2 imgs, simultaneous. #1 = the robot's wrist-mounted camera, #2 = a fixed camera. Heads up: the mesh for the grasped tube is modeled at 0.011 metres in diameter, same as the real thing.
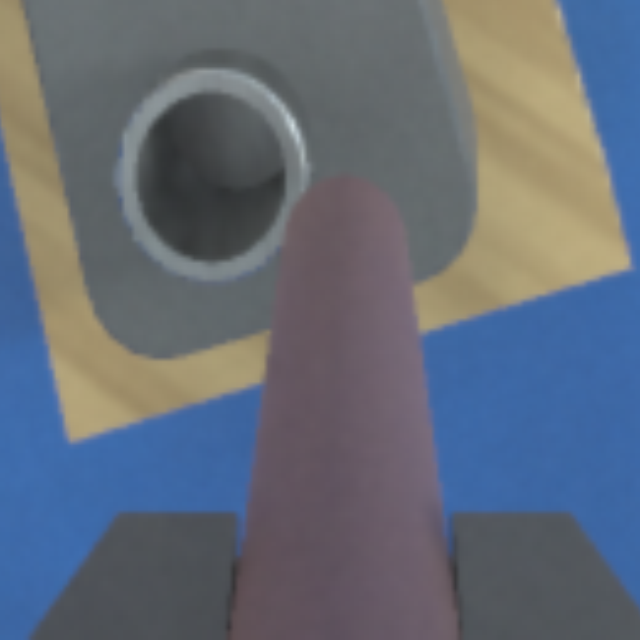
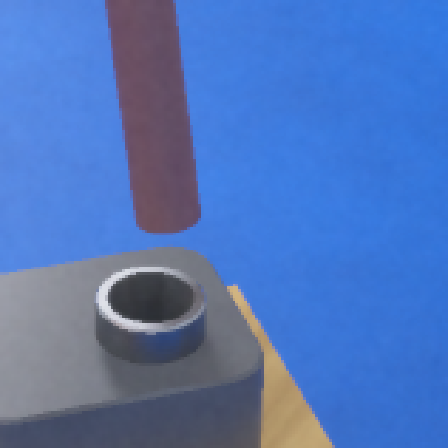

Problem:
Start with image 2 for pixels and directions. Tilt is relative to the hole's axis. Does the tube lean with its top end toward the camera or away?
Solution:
away
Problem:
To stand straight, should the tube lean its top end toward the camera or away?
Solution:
toward
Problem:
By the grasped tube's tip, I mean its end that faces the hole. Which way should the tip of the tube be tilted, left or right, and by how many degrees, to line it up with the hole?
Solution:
Left, 7.1 degrees
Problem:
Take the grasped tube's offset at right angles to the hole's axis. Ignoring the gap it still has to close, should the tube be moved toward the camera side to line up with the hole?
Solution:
Yes
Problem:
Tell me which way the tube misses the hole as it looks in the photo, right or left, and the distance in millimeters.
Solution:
Right, 2.8 millimeters
